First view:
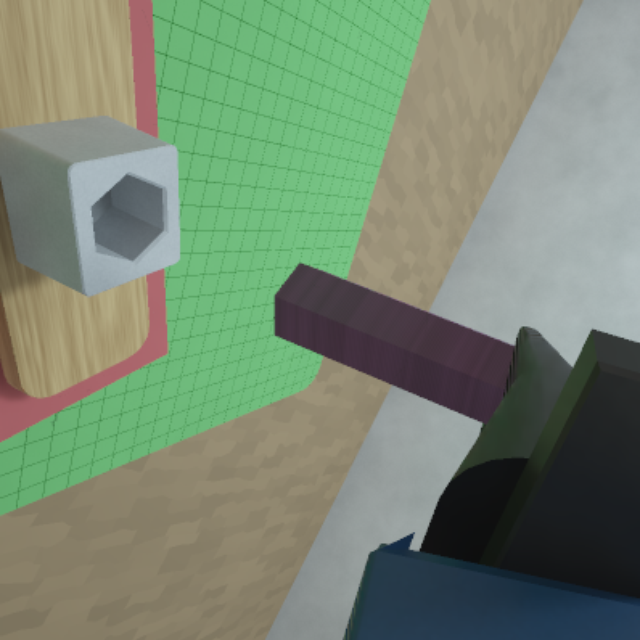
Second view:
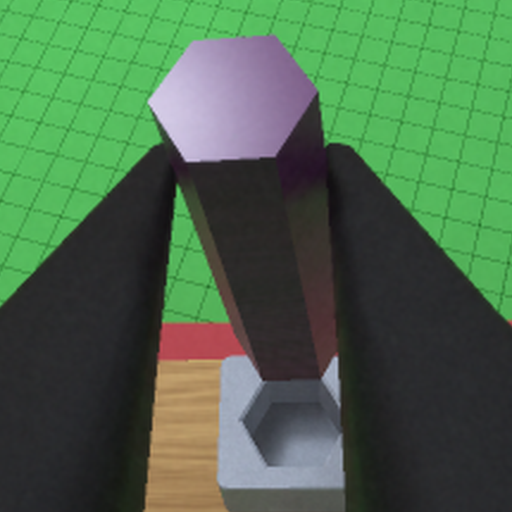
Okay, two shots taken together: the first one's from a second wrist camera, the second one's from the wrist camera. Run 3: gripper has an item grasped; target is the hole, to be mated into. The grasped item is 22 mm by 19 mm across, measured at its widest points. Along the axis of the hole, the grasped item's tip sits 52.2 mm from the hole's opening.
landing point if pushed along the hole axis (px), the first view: [132, 222]
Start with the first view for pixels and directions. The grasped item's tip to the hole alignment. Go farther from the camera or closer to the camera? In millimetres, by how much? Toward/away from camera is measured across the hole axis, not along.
closer, 0.2 mm
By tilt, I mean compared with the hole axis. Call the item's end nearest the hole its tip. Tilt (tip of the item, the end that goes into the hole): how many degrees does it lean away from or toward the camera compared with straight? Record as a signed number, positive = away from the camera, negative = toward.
3°
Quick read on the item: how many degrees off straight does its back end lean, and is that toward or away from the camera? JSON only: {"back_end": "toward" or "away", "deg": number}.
{"back_end": "toward", "deg": 3}
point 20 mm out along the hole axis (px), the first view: [194, 250]
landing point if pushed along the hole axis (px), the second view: [296, 420]
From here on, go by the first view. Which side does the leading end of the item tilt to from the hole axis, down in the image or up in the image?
down
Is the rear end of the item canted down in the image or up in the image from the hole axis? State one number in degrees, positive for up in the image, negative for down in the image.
+3
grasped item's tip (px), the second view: [291, 332]
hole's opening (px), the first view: [132, 220]
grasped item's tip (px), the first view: [299, 301]
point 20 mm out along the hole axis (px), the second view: [292, 390]
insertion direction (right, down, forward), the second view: [0.05, 0.53, 0.85]
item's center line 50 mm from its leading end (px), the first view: [476, 373]
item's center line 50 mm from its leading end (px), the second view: [259, 204]
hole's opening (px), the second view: [294, 420]
